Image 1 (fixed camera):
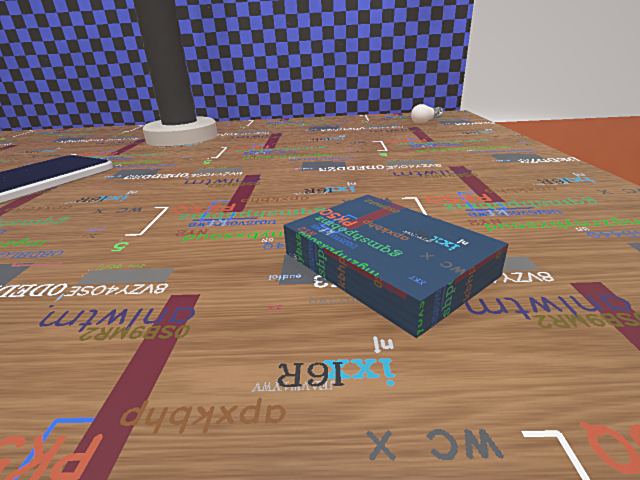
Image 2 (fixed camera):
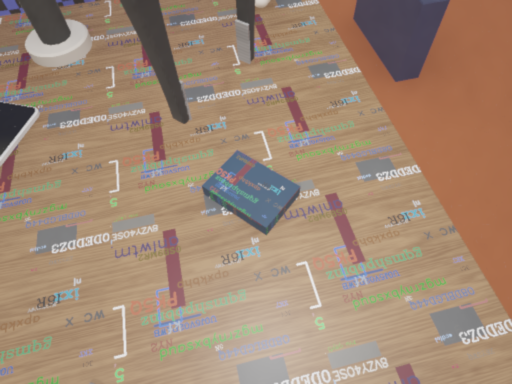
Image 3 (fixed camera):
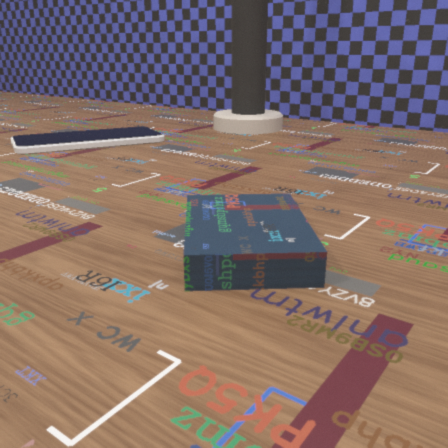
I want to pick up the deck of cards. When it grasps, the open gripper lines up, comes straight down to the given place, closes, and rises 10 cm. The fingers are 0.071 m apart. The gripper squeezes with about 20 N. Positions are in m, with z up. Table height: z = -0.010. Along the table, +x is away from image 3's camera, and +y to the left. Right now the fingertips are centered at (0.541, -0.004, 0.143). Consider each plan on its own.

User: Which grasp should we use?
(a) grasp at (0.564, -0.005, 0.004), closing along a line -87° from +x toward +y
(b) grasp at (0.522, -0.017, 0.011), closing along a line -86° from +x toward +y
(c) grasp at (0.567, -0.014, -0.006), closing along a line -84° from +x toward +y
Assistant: (c)

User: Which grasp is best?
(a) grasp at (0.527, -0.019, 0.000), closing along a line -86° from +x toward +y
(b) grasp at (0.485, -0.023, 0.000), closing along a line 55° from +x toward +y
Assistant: (a)

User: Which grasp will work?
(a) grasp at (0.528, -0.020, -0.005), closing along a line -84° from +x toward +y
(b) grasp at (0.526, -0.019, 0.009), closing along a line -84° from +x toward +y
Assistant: (a)
